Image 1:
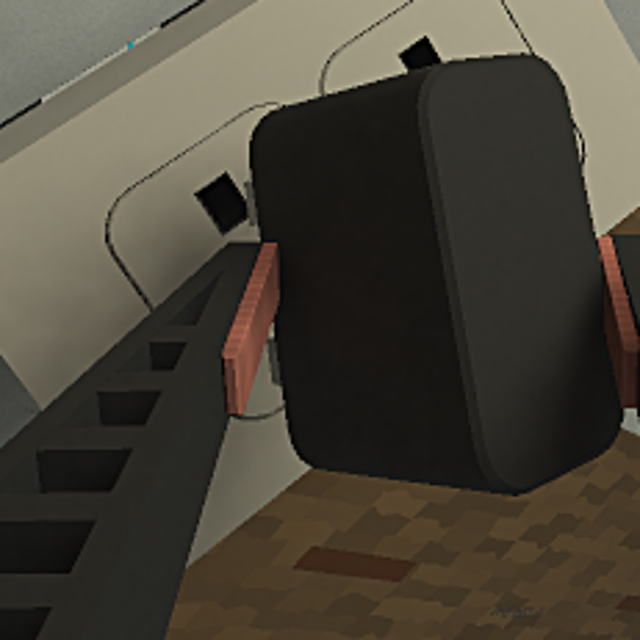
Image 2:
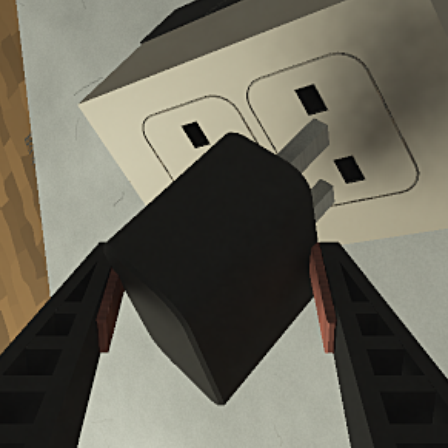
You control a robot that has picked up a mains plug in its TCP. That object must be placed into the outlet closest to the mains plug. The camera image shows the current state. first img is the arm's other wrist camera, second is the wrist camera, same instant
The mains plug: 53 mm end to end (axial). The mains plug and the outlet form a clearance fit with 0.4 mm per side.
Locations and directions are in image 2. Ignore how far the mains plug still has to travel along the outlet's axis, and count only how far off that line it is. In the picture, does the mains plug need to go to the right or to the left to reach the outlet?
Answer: It needs to go to the left.
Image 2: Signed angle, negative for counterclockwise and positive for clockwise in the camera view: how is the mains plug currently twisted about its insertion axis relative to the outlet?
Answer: 29°
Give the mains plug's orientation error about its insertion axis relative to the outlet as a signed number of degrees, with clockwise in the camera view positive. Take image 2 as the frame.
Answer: 29°
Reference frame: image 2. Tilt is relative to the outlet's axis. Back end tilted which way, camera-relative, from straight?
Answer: Away from the camera.
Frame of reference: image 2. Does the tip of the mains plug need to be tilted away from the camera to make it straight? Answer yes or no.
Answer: yes
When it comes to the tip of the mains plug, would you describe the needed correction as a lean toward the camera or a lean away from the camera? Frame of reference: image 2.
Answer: Away
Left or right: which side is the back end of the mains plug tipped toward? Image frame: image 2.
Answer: Left
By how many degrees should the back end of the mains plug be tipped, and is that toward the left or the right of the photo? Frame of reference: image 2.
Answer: 19°, toward the right.
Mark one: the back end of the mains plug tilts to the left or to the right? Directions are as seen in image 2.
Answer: left
